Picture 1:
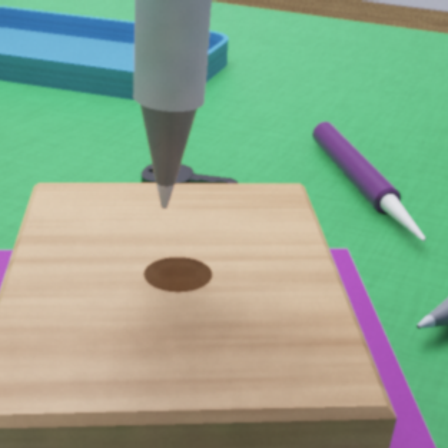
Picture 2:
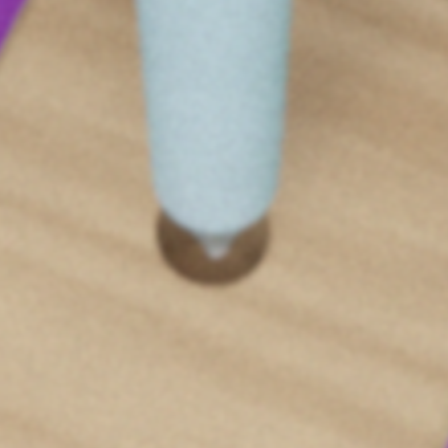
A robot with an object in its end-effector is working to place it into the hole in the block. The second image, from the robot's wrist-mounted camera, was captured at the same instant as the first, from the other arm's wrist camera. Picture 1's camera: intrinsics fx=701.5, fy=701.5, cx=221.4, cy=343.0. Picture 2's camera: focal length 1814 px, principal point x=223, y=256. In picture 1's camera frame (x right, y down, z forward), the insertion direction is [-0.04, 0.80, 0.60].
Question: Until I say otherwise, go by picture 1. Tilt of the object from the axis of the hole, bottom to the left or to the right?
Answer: Left
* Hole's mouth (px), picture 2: x=213, y=232
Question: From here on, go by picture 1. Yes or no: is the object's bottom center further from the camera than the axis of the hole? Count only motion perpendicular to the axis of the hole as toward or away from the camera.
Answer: Yes
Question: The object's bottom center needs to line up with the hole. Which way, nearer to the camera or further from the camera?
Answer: Nearer
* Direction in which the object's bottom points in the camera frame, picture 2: [0.00, 0.37, 0.93]
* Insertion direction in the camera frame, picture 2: [-0.04, 0.34, 0.94]
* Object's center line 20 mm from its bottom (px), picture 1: x=168, y=106
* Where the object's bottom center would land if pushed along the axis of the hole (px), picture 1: x=165, y=258
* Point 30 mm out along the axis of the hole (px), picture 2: x=224, y=129
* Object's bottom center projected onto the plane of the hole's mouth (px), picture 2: x=212, y=285
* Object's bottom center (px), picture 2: x=216, y=251
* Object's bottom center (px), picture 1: x=164, y=207
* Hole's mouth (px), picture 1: x=178, y=273
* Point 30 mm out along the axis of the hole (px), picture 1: x=178, y=126
